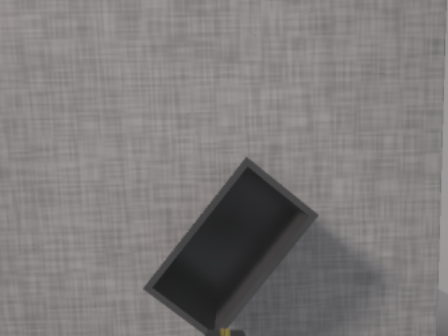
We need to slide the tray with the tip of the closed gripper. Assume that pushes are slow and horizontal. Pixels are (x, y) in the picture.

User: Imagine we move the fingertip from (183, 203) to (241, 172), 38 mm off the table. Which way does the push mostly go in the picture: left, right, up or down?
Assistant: right

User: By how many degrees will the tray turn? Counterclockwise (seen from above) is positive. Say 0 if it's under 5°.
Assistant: -12
